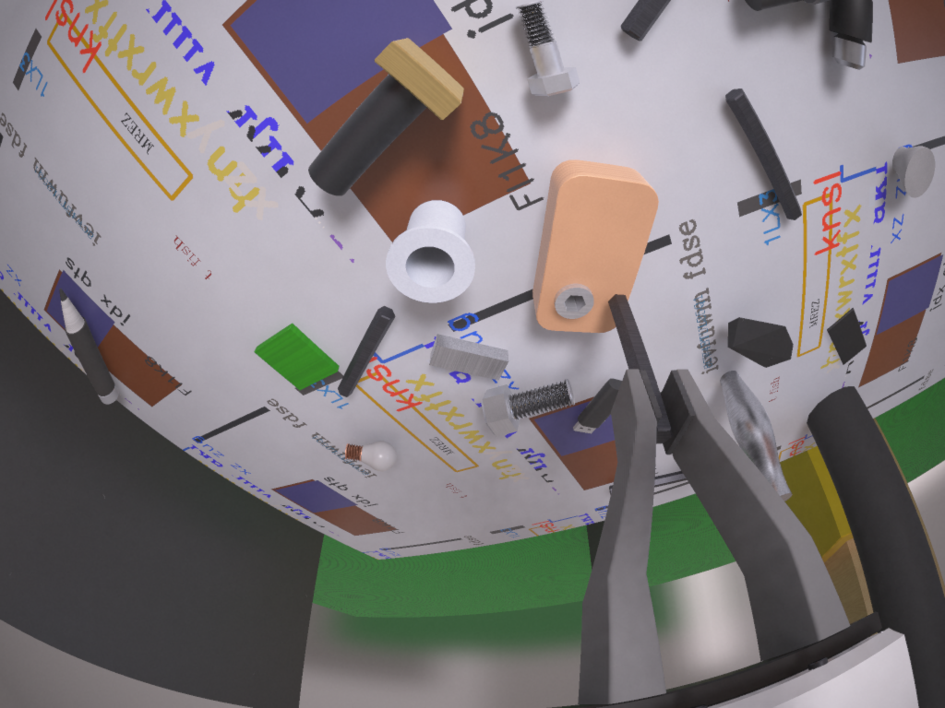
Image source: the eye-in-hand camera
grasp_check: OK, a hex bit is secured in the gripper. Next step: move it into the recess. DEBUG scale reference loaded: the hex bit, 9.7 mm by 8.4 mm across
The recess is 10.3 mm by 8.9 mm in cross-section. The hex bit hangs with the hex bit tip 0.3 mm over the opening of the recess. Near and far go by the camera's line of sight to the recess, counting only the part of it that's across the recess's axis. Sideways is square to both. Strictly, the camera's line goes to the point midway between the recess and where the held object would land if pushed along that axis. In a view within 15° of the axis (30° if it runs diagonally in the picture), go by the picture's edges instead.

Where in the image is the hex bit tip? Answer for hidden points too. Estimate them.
[617, 301]
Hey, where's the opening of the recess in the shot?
[574, 303]
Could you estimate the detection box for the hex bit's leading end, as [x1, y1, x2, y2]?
[609, 294, 626, 308]
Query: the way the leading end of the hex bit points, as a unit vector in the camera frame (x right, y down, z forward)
[0.05, -0.69, 0.72]
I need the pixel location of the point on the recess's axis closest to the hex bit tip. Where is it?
[574, 304]
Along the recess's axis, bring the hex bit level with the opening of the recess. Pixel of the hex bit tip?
[617, 300]
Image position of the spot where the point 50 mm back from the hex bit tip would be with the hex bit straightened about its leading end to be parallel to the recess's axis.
[649, 388]
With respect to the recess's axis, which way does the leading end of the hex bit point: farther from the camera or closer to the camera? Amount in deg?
farther, 2°
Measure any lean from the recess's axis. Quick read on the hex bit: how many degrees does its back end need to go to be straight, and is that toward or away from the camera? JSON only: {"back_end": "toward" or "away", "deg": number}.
{"back_end": "away", "deg": 2}
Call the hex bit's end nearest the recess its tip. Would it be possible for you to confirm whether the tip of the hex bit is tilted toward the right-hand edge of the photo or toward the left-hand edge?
It is tilted toward the right-hand edge.
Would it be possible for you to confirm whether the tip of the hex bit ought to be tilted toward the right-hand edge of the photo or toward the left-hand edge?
It ought to be tilted toward the left-hand edge.
